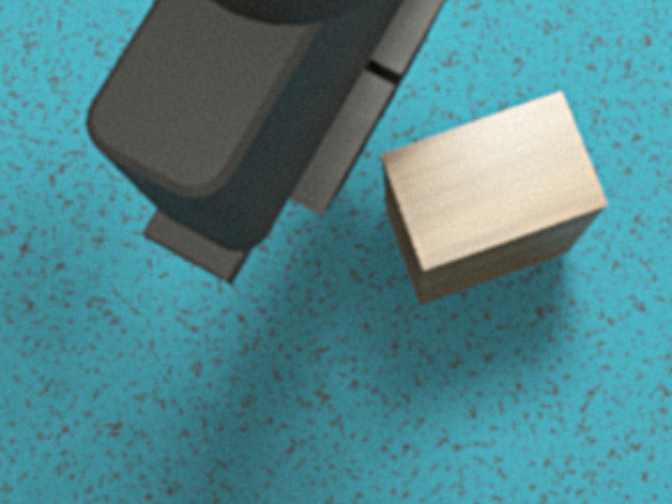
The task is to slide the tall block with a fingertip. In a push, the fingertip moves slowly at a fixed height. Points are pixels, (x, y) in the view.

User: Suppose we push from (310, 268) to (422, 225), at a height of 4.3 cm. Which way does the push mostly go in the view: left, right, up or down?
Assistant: right

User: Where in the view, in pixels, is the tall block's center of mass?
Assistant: (484, 208)

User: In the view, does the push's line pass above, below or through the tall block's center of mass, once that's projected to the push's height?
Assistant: Through it

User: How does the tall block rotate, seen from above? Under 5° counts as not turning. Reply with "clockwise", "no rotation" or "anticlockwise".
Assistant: no rotation
